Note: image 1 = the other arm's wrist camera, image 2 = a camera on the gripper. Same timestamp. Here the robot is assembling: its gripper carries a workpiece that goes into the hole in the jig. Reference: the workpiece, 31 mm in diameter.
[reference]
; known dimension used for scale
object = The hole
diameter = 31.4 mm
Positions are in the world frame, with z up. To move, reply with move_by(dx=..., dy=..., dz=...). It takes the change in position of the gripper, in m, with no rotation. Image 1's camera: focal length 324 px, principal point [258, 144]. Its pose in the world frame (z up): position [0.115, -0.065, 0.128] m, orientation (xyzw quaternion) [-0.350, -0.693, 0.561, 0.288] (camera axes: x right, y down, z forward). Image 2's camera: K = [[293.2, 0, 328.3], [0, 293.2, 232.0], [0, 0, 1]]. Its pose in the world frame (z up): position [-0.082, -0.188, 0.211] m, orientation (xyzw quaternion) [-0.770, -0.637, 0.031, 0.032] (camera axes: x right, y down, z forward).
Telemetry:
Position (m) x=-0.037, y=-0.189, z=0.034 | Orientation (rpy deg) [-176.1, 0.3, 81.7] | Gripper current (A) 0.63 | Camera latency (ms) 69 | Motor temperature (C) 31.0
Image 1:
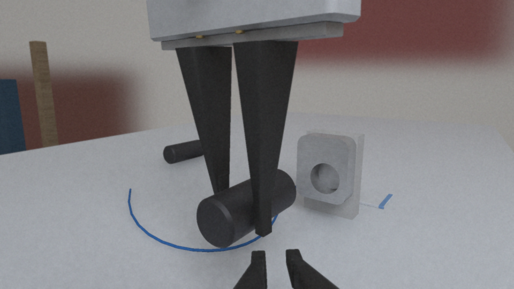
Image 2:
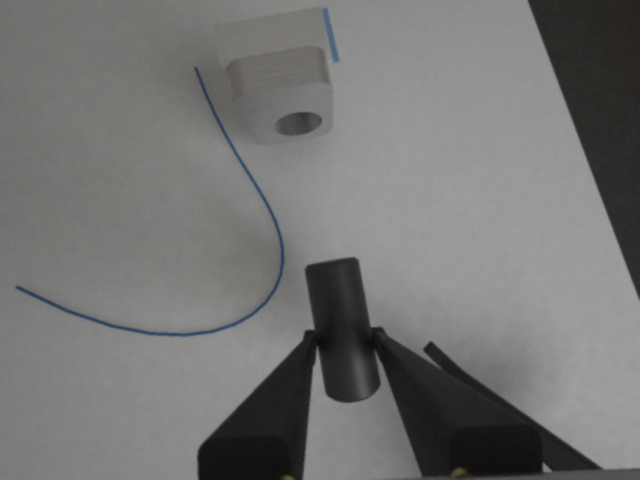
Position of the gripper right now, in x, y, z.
x=-0.037, y=-0.189, z=0.034
